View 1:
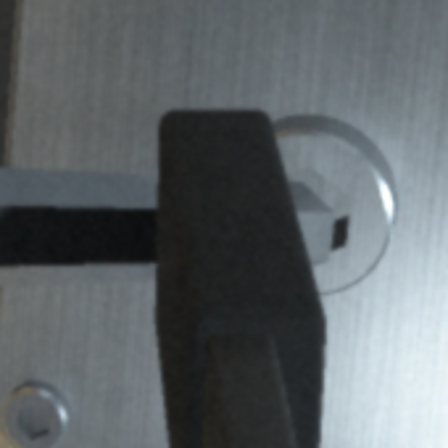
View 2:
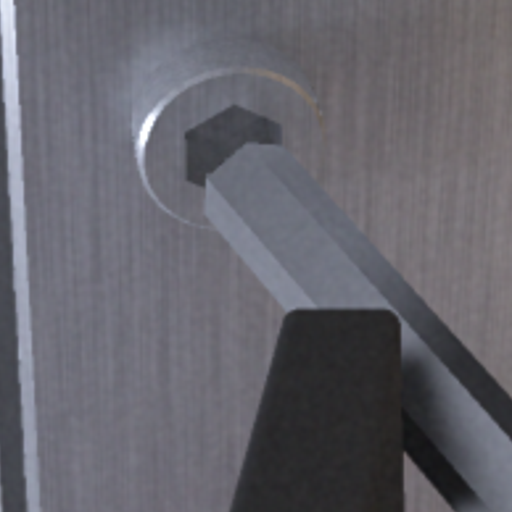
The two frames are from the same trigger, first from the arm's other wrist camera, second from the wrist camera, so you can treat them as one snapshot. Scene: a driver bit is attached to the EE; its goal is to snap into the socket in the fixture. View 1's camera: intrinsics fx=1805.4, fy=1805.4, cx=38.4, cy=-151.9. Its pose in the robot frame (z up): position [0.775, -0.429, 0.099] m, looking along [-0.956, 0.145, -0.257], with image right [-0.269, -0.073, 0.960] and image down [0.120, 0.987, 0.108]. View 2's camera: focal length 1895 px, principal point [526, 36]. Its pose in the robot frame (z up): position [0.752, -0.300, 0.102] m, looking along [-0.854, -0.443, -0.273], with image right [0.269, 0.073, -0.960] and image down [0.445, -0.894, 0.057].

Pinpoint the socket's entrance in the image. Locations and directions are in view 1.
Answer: [304, 214]
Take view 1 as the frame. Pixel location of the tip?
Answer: [299, 228]
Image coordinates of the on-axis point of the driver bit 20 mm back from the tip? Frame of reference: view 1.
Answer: [167, 228]
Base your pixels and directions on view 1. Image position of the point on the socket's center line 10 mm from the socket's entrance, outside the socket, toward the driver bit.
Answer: [289, 253]
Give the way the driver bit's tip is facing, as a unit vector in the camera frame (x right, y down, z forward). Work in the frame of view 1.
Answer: [0.61, 0.17, 0.77]
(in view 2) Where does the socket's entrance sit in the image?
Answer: [234, 152]
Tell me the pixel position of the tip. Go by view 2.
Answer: [240, 175]
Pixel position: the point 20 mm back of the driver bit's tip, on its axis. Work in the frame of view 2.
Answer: [390, 346]
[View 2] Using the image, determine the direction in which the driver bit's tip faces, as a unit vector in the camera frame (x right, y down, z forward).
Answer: [-0.61, -0.58, 0.54]
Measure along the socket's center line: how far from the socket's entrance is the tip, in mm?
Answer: 4 mm
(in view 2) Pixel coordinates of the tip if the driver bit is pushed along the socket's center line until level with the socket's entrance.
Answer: [234, 152]
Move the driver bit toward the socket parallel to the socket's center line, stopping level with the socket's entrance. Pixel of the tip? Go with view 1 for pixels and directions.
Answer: [304, 215]
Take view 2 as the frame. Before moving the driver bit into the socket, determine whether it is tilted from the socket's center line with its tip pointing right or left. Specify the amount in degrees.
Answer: 20° left
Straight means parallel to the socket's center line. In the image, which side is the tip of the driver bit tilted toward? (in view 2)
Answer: Left
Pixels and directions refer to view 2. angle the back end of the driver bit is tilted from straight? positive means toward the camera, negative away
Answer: -20°
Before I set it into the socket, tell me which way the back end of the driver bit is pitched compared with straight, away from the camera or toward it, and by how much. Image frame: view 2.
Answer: Away from the camera by 20°
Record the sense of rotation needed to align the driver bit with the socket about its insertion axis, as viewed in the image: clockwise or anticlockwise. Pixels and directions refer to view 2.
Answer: clockwise
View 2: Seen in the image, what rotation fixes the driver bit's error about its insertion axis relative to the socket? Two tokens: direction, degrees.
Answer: clockwise 3
